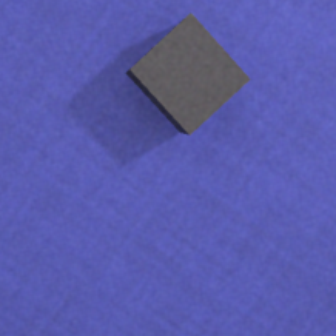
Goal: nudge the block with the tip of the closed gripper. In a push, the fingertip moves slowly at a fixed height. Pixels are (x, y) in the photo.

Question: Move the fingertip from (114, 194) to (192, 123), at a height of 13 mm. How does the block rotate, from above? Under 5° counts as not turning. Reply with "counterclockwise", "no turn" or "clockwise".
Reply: counterclockwise
